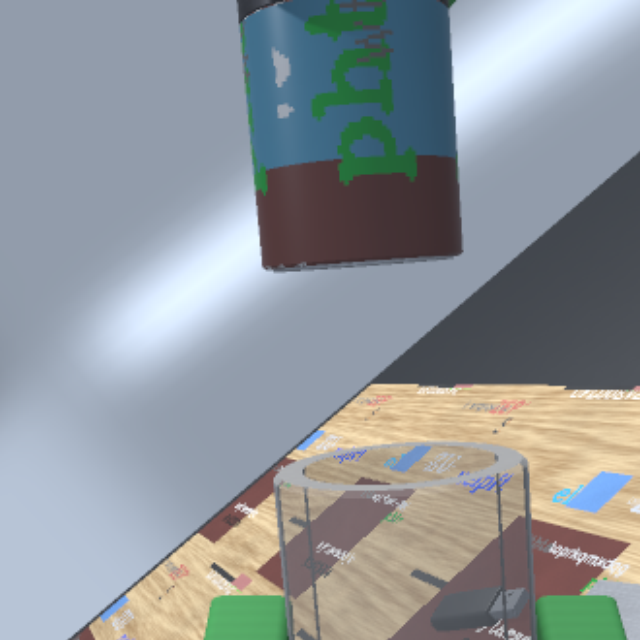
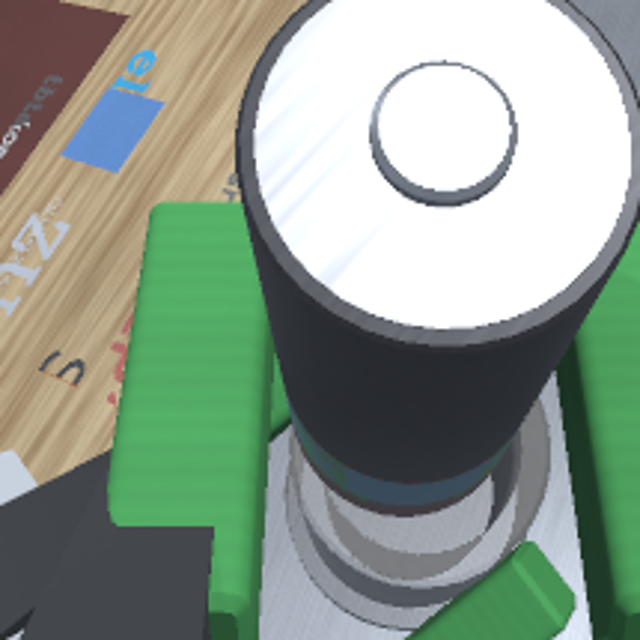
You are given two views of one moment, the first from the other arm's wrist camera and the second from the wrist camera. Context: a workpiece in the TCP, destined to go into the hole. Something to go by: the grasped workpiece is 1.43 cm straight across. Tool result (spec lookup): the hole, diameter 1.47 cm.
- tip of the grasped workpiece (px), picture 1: (363, 265)
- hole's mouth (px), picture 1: (399, 463)
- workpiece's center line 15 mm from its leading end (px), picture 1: (346, 42)
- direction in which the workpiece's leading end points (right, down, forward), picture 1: [0.08, 0.98, 0.19]
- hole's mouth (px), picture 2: (420, 445)
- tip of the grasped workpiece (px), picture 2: (402, 399)
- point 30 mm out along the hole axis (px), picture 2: (441, 362)
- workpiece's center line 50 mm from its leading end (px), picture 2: (442, 139)
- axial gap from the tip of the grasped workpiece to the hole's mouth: 14.7 mm
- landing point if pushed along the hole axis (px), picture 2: (396, 435)
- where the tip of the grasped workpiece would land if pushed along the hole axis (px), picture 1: (378, 467)
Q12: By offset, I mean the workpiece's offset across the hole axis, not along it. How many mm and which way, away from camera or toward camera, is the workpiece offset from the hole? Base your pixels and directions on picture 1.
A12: 0.9 mm toward the camera.
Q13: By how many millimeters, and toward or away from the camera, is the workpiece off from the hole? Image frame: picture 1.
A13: 0.9 mm toward the camera.
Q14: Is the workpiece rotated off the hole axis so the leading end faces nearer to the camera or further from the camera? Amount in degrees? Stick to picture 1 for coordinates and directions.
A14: 0°
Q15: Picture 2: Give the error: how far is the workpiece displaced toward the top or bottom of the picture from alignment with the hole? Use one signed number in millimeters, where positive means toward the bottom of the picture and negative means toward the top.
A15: -0.7 mm
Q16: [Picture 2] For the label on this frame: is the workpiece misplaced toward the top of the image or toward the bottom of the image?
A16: Top
